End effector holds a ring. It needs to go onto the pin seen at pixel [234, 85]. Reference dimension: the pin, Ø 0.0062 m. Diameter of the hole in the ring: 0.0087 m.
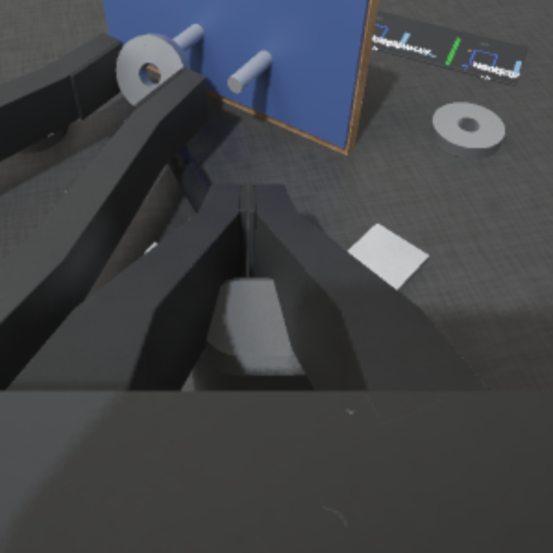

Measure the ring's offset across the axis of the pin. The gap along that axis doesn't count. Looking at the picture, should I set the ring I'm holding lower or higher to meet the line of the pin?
lower
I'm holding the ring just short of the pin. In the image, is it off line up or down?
up
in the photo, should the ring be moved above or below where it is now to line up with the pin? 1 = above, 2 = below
2
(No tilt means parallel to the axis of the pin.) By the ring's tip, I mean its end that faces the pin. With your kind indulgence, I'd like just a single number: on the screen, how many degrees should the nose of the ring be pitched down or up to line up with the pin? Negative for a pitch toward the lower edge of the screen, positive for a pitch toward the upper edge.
+7.9°
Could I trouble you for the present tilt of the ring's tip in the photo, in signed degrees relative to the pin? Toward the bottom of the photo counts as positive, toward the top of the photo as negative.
+7.9°
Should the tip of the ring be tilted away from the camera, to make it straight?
No
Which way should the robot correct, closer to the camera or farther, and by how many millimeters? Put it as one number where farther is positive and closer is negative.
-20.5 mm
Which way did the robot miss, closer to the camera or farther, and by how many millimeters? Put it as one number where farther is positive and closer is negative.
+20.5 mm
